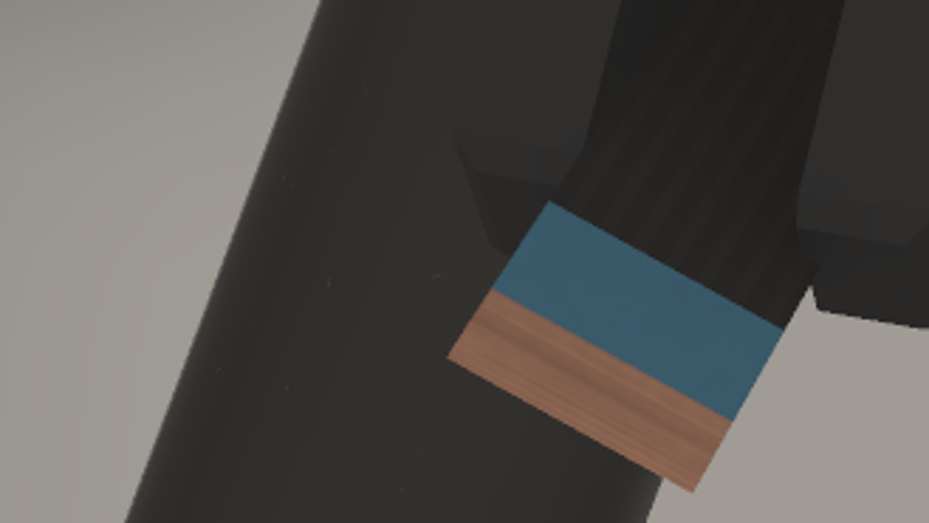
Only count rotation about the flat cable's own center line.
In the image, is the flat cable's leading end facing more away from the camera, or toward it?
Toward
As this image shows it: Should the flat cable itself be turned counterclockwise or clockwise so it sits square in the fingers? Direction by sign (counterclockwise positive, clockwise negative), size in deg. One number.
23
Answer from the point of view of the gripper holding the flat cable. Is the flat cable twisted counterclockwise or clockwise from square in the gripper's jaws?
Counterclockwise
